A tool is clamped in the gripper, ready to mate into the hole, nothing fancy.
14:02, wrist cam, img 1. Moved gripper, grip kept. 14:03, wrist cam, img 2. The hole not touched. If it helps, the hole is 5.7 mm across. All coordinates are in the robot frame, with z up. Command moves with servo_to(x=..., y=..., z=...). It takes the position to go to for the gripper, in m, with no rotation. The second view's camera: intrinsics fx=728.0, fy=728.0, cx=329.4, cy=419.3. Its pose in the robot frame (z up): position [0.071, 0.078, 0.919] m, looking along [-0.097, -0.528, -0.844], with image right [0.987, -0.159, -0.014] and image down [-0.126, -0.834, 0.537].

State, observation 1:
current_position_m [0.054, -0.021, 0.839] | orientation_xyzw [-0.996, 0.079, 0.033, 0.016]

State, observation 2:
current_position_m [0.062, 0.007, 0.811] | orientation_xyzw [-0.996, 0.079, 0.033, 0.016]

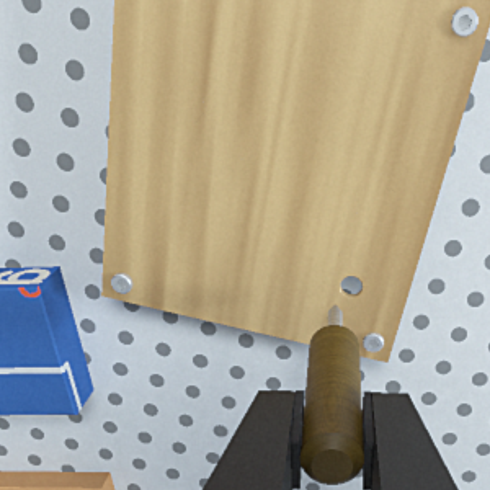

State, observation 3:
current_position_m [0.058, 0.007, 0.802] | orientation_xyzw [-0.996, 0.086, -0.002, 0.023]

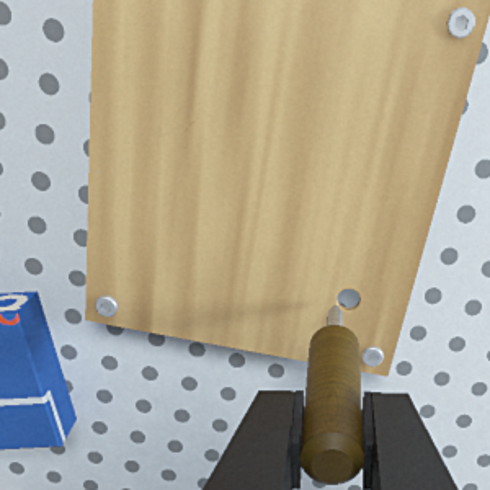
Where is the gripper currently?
[0.058, 0.007, 0.802]

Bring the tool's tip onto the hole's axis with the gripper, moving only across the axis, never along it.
servo_to(x=0.061, y=0.007, z=0.802)
